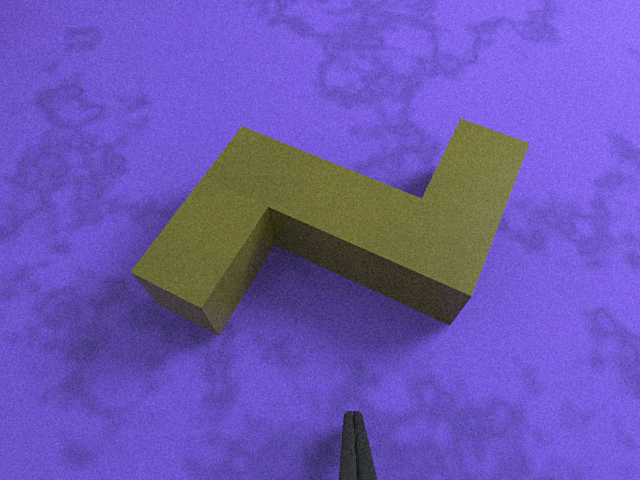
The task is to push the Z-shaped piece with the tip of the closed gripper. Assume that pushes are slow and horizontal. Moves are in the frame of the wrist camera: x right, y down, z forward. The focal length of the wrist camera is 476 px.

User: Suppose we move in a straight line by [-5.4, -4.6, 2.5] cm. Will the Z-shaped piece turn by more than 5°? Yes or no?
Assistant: Yes

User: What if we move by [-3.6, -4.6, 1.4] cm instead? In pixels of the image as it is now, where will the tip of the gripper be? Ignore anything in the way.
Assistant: [244, 265]
